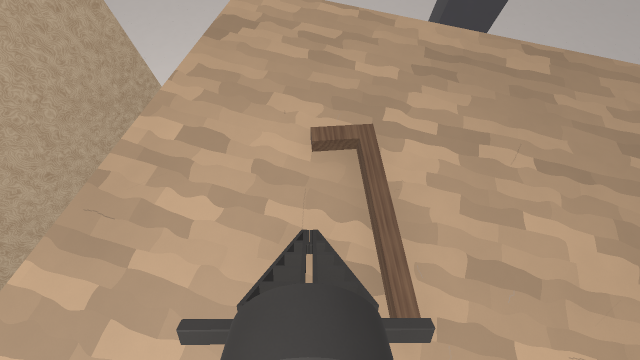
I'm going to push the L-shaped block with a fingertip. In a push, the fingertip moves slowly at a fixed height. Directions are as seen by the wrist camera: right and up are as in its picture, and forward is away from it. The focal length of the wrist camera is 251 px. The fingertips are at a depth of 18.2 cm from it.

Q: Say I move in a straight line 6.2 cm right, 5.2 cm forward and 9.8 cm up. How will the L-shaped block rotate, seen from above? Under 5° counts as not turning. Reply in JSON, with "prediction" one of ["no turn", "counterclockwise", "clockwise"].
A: {"prediction": "clockwise"}
